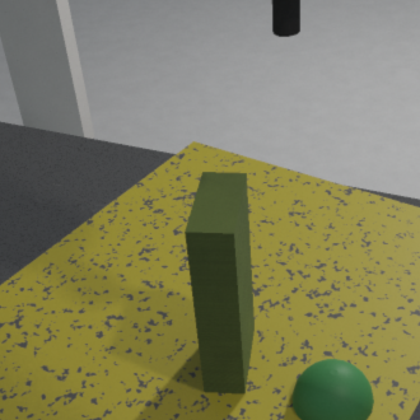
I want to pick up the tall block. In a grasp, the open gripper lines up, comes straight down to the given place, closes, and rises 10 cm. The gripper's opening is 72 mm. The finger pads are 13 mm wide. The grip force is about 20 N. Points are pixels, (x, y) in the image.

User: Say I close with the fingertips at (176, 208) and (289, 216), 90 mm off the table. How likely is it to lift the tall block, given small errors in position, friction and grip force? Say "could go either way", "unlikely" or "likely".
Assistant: could go either way
